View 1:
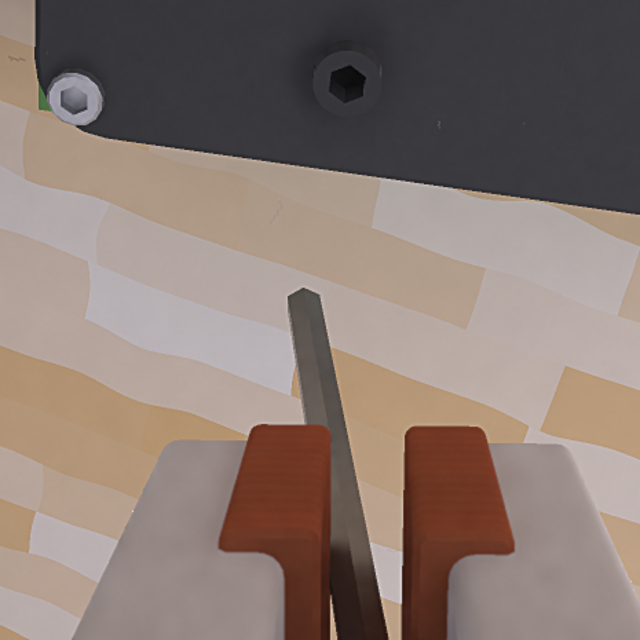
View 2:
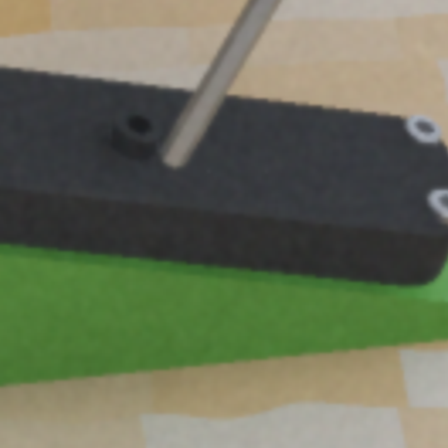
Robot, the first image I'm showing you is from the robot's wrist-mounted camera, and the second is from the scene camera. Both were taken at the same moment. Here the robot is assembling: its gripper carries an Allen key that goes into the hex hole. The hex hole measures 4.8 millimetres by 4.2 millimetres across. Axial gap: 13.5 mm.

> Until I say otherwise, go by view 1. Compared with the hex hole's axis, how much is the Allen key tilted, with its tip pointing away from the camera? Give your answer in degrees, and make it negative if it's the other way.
-0.3
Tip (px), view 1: [303, 302]
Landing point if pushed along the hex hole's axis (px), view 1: [309, 251]
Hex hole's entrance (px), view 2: [139, 124]
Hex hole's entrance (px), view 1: [347, 84]
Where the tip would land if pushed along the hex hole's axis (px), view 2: [147, 221]
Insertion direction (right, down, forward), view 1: [0.01, -0.49, 0.87]
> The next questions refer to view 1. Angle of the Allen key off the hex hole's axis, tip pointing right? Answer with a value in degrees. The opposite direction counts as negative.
-8.3
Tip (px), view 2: [171, 159]
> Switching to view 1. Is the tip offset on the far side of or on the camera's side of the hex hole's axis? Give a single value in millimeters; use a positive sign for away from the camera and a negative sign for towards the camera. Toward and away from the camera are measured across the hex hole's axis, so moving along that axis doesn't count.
22.4
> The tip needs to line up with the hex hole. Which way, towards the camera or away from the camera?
Towards
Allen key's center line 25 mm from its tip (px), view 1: [325, 427]
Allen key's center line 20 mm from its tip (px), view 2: [227, 64]
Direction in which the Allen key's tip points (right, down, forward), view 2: [-0.39, 0.74, 0.55]
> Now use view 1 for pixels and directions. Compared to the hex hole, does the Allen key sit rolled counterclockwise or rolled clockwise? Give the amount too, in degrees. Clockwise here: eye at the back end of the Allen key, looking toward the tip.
8.1° counterclockwise
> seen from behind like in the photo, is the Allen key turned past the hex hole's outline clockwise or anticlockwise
anticlockwise
